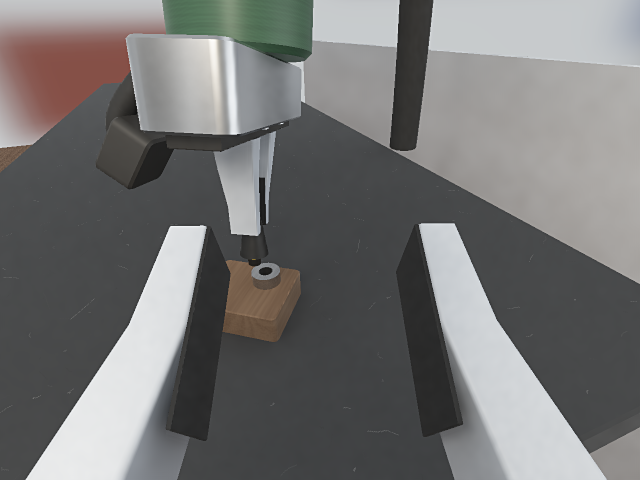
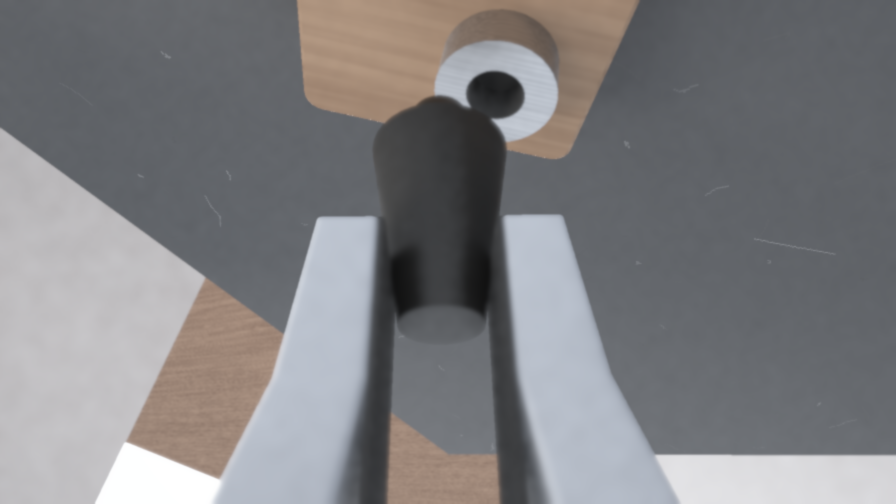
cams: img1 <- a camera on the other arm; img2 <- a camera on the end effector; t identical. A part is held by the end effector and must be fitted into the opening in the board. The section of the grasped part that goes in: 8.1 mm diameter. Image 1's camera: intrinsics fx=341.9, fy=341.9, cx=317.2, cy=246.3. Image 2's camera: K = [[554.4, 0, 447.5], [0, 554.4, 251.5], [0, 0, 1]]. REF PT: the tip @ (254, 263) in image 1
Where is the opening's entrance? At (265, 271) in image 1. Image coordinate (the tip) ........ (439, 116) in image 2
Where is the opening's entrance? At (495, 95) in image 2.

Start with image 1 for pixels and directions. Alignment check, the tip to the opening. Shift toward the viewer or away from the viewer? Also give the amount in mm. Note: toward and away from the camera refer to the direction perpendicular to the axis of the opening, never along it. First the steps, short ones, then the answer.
Image 1: tip at (254, 263), opening at (265, 271)
Image 2: tip at (439, 116), opening at (495, 95)
Let g be the gap along the axis, d the offset away from image 1's camera, and s the offset to the right in image 1
s ≈ -6.5 mm
In image 1 it looks 5.8 mm out along the axis: 0.81 g + 0.59 d + 0.01 s = 5.8
In image 2 it looks -7.5 mm across the axis (right is positive): 0.92 d + 0.38 s = -7.5
Solving: g = 11.2 mm, d = -5.5 mm
So: away, 5.5 mm
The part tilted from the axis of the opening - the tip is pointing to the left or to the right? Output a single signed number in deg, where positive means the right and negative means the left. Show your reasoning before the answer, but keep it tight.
Tip at (254, 263)
10 mm back along its center line: (254, 249)
If it were straight, that would be at (252, 251)
The difference has a component of 1.5 px to the right
At about 1.59 px/mm, that's 1.5 / 1.59 = 0.9 mm
Its rear end leans asin(0.9 / 10) = 5° that way, so its tip points to the left
So: -5
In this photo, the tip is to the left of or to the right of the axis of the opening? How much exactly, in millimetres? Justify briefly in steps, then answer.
Tip at (254, 263), opening at (265, 271)
Gap along the axis ≈ 11.2 mm
Pushed straight in, it lands at (256, 277)
Its miss has a component of 9.7 px to the left
Scale that way ≈ 1.49 px/mm
Offset = 9.7 / 1.49 = 6.5 mm
So: left, 6.5 mm
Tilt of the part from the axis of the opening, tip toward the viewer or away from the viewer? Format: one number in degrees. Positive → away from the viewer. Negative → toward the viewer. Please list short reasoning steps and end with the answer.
If it were straight, the part would be seen about 55° from end-on
It's seen about 63° from end-on
Its rear end leans 63 - 55 = 8° away from the viewer, so its tip points toward the viewer
So: -8
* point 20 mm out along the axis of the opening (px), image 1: (262, 246)
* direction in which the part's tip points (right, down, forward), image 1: [-0.04, 0.91, 0.41]
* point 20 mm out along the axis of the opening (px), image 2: (481, 187)
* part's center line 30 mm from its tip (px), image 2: (441, 300)
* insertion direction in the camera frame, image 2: [0.15, -0.80, 0.58]
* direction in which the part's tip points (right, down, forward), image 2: [-0.02, -0.83, 0.55]
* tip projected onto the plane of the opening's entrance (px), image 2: (450, 68)
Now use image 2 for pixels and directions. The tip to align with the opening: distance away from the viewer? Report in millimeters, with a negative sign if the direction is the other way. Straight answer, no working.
3.4
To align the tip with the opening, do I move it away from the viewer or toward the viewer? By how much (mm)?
away, 3.4 mm
